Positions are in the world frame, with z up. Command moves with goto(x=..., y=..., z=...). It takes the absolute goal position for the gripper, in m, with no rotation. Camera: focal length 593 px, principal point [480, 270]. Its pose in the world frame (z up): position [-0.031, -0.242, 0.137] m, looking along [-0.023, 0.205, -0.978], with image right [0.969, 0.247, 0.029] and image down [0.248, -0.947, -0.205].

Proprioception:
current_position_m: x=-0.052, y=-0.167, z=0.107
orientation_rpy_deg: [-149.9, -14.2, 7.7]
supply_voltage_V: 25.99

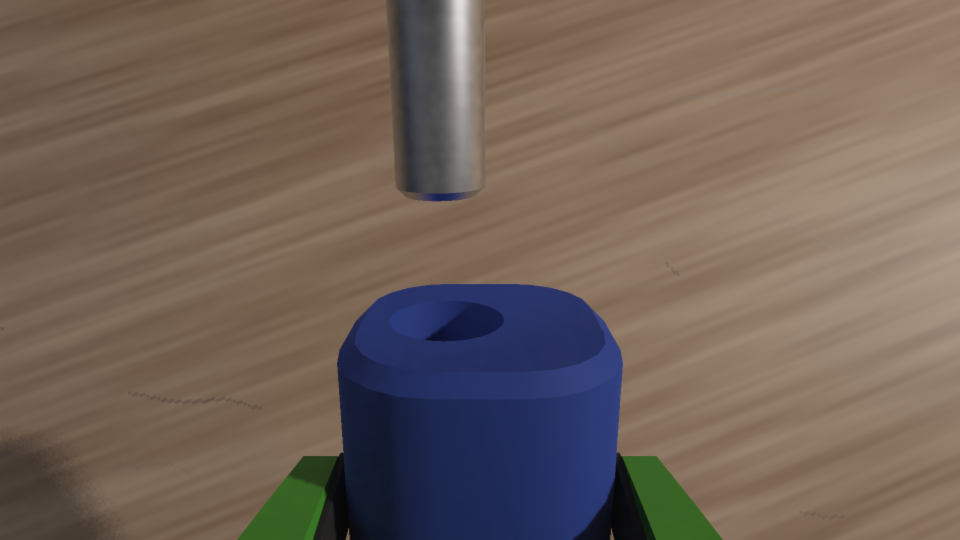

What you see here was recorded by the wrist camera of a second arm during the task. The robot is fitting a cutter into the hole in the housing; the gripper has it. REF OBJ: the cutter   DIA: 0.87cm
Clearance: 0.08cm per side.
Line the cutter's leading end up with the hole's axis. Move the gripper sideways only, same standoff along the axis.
goto(x=-0.051, y=-0.170, z=0.114)
